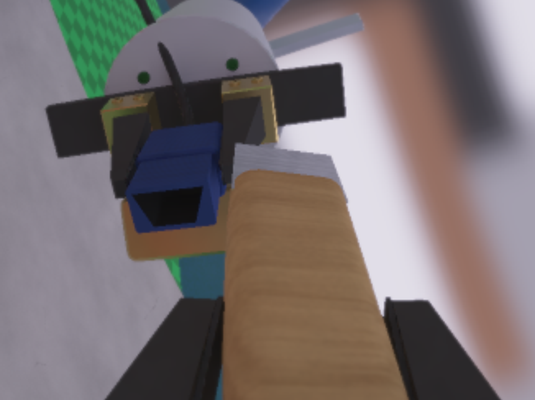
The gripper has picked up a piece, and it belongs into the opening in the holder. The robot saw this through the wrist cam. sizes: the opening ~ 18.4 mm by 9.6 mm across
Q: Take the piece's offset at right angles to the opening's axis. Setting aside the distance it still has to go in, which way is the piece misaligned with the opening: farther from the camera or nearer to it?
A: Nearer

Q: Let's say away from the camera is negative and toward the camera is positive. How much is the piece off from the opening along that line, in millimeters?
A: +24 mm

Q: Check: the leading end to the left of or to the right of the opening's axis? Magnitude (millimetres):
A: 22 mm right

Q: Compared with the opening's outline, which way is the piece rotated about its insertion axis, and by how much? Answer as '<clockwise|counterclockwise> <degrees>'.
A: clockwise 15.5

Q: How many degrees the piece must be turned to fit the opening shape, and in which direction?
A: 15.5° counterclockwise

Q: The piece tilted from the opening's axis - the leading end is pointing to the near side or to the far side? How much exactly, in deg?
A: 0.0°

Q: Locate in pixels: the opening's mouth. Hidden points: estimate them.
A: (170, 207)

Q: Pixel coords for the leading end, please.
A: (279, 170)

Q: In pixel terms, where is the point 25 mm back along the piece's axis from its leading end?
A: (288, 238)

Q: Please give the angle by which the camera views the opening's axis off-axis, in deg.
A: 28.9

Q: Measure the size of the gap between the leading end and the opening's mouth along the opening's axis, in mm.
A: 23

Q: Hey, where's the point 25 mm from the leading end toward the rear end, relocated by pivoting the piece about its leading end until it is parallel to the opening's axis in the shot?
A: (288, 238)

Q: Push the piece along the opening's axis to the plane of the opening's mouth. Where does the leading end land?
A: (274, 130)
